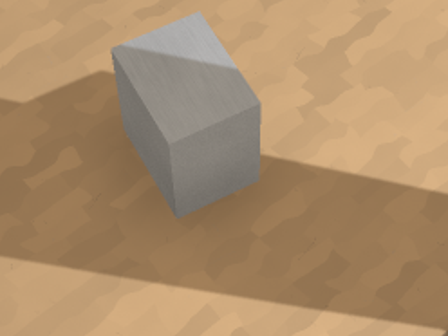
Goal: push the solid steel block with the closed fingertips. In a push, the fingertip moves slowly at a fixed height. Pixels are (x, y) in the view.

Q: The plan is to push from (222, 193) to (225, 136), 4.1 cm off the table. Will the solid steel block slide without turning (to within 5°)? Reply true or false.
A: false
